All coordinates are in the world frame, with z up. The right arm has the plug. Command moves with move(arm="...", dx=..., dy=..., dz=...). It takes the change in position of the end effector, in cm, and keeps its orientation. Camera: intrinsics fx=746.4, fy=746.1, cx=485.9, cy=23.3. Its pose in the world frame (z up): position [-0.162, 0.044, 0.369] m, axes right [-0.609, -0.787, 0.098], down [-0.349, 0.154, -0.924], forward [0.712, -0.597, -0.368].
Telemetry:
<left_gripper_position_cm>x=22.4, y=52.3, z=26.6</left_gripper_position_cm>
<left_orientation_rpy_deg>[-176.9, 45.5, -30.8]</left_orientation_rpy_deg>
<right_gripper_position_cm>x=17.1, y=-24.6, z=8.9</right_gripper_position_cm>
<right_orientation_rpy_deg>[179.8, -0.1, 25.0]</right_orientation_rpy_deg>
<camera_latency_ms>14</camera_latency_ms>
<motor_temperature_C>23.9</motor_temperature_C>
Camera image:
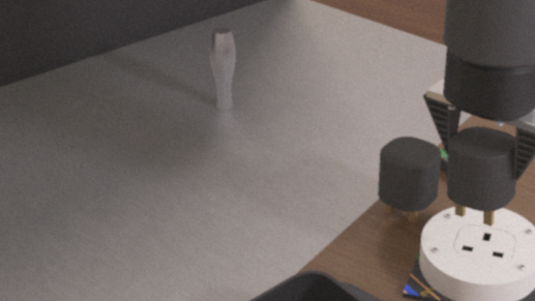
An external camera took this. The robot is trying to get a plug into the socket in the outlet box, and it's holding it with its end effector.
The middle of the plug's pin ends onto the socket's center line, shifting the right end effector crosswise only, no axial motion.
move(arm="right", dx=0.2, dy=-0.9, dz=0.0)

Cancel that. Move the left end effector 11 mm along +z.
move(arm="left", dx=0.0, dy=0.0, dz=1.1)

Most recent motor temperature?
23.9 C
